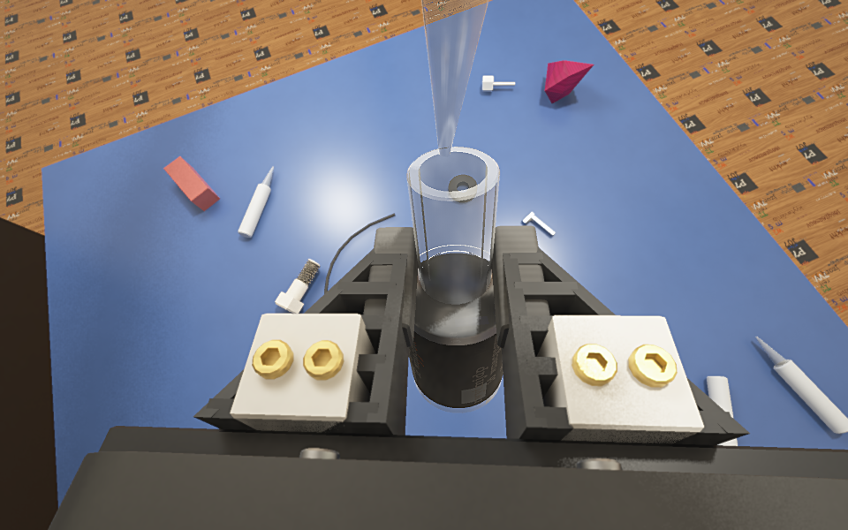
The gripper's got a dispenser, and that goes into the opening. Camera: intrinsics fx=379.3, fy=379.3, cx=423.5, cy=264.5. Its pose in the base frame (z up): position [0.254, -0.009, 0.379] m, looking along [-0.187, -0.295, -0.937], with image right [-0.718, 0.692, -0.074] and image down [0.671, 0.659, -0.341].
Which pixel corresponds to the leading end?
(444, 153)
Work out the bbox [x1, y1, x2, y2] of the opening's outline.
[418, 151, 487, 191]
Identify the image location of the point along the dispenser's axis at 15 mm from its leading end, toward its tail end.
(450, 69)
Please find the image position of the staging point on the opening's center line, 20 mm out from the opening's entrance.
(449, 49)
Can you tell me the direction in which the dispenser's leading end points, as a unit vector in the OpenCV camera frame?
[-0.01, 0.59, 0.81]
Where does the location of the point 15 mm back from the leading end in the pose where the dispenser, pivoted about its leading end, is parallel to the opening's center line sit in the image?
(440, 65)
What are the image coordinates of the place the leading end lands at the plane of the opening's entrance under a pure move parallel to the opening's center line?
(444, 164)
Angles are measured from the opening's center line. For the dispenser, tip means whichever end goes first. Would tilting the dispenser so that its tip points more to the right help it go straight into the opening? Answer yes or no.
yes
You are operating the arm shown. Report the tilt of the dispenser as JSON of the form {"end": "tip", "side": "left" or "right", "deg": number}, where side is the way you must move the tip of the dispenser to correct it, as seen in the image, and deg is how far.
{"end": "tip", "side": "right", "deg": 5}
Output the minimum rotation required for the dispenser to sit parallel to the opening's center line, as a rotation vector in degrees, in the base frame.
[8, -1, 2]
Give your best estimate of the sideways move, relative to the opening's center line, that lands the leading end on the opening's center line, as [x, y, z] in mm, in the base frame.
[0.3, 2.3, 0.8]
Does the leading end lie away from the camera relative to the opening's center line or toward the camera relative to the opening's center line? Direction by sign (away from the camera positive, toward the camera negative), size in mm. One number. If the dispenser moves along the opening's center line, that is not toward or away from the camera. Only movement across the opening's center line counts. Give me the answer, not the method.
+2.0
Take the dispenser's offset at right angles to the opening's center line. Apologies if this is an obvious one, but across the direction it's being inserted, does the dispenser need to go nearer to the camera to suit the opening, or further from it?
nearer
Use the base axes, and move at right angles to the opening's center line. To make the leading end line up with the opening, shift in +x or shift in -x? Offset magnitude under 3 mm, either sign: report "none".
none
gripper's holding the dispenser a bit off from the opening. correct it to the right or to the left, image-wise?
to the right
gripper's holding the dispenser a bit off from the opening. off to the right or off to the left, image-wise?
to the left
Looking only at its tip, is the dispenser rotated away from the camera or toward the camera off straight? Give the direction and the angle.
Away from the camera, 6°
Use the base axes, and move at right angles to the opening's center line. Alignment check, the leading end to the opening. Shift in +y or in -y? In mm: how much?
+y, 2.3 mm
